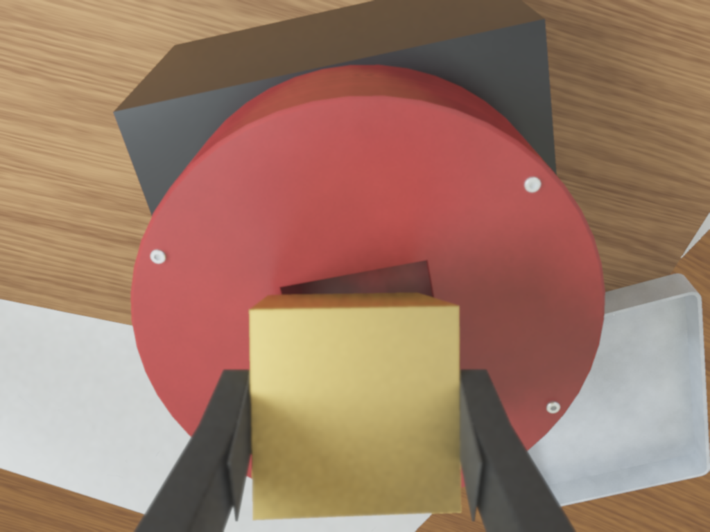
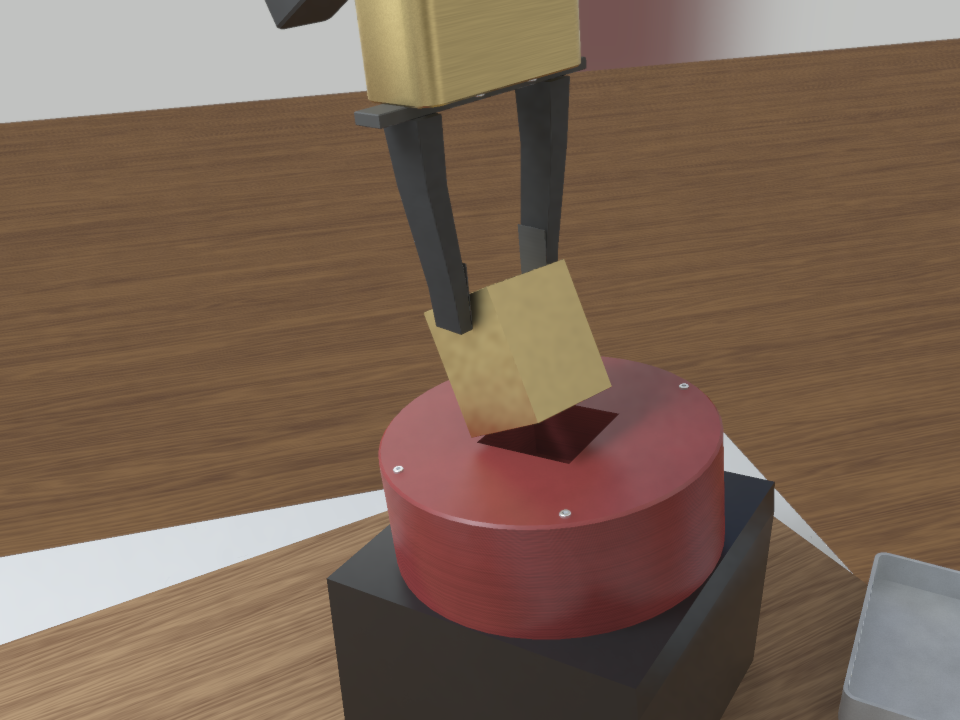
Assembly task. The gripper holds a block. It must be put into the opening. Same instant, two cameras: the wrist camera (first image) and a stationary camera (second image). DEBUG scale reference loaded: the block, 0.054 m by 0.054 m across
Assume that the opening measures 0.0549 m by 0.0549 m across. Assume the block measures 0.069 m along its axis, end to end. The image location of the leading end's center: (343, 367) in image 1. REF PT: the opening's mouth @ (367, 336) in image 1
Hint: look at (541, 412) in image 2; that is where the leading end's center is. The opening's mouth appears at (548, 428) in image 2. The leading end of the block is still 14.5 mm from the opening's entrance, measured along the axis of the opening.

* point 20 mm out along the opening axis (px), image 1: (368, 366)
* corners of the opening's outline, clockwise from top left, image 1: (279, 287), (427, 259), (449, 382), (314, 404)
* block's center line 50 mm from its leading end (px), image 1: (352, 396)
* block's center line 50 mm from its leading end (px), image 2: (506, 320)
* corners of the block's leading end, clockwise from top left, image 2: (471, 438), (543, 403), (611, 386), (538, 423)
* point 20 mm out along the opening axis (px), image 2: (545, 394)
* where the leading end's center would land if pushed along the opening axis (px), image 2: (543, 437)
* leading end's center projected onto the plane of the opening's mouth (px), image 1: (344, 345)

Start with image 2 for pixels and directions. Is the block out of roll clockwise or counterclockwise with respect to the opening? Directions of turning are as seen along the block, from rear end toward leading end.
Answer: clockwise

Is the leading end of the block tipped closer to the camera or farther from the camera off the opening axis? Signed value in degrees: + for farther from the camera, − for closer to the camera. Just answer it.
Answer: -21.5

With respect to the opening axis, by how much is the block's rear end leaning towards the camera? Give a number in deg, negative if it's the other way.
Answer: -21.5

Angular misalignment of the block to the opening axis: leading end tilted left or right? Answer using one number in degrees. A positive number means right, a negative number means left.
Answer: 14.9

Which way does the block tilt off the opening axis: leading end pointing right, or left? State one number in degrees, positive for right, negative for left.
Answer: 14.9

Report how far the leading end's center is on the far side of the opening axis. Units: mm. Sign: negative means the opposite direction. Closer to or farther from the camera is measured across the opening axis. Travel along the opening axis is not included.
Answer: -9.2

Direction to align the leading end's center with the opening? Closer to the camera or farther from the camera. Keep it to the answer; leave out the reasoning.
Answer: farther

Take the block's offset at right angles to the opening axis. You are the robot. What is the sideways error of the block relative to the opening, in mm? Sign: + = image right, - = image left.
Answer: -3.1 mm

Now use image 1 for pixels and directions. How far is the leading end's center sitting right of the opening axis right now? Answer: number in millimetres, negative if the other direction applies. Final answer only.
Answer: -8.7

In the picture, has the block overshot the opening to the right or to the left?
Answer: It has overshot to the left.
